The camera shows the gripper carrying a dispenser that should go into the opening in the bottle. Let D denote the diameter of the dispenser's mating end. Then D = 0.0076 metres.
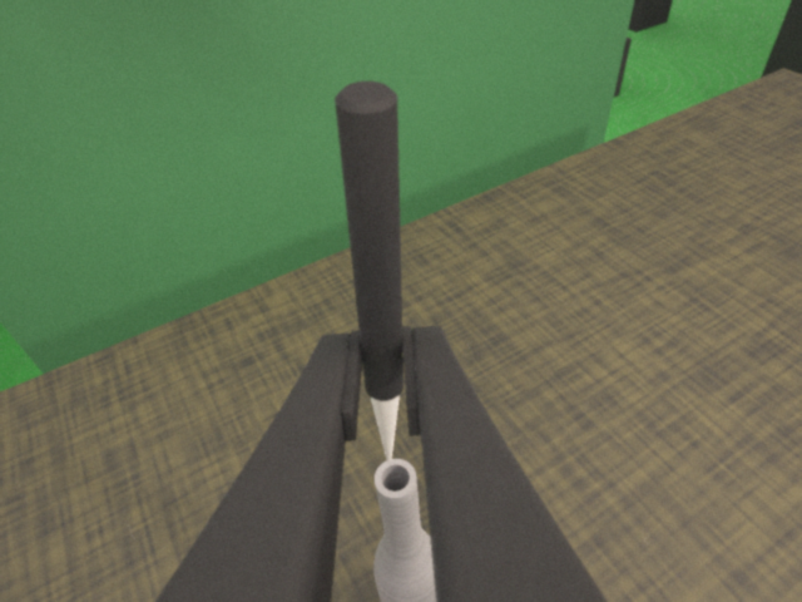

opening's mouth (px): [395, 477]
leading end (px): [388, 458]
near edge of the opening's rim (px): [397, 491]
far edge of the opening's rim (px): [393, 464]
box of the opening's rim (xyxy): [381, 464, 409, 491]
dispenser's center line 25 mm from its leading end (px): [385, 408]
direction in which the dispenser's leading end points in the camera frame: [0.01, 0.70, 0.71]
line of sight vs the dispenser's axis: 29°
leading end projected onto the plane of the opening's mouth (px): [392, 479]
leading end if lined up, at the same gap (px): [392, 456]
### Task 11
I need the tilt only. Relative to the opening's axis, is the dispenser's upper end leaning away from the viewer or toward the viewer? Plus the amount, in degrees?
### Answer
1° toward
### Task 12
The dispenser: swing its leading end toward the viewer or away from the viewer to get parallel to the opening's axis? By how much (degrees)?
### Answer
1° toward
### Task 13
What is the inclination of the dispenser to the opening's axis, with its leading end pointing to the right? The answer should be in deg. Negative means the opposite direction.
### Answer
-2
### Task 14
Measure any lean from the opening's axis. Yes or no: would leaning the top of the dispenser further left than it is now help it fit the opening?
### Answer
yes
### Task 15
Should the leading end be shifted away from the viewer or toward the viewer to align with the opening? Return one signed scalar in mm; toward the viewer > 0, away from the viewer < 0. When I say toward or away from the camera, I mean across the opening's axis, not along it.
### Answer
0
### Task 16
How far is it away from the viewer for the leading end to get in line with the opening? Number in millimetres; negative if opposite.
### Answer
0
